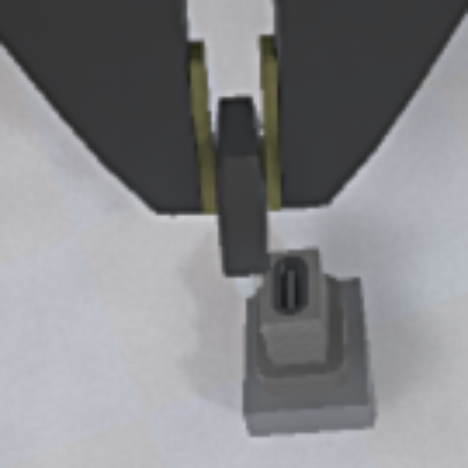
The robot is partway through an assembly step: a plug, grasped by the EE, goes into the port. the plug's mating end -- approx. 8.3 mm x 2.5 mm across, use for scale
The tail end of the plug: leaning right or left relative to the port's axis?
Right

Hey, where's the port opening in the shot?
(290, 285)

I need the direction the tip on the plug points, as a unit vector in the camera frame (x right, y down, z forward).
[0.09, 0.67, 0.74]

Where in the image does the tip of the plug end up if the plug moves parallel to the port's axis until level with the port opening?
(260, 326)

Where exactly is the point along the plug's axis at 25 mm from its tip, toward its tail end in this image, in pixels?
(237, 131)

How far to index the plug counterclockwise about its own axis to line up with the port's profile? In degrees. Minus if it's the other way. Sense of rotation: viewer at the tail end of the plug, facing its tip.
-3

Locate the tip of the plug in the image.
(245, 271)

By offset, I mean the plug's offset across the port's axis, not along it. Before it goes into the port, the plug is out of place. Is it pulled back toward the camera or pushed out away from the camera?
Pulled back

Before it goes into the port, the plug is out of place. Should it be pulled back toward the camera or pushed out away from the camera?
Pushed out

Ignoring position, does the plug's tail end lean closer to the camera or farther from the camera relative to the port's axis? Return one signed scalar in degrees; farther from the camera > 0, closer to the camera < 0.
-8

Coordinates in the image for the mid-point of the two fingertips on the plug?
(241, 201)

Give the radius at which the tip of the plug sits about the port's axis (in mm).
7.8 mm

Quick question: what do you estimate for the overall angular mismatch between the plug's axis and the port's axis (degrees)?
10 degrees
